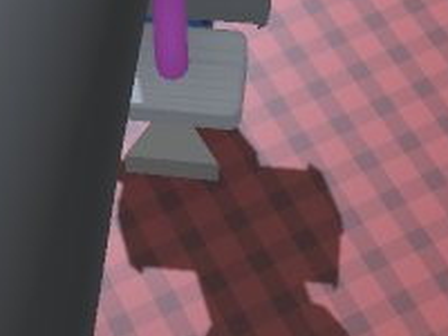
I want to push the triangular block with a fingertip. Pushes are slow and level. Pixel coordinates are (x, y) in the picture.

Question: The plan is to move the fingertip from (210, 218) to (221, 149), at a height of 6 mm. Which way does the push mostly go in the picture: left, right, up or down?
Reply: up

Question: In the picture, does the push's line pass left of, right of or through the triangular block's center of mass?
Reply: Right of it

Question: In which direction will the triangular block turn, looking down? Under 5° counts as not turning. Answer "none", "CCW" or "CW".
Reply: CCW
